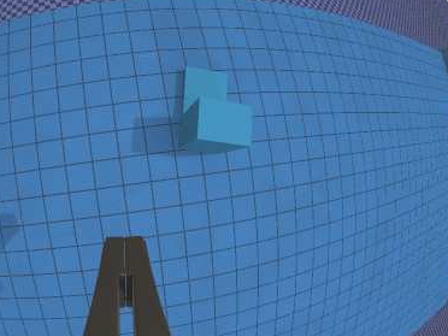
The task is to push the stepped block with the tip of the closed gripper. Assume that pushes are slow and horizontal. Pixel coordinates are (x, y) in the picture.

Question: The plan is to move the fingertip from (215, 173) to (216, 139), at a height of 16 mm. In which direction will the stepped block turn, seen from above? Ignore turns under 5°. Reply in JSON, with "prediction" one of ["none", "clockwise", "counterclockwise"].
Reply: {"prediction": "counterclockwise"}
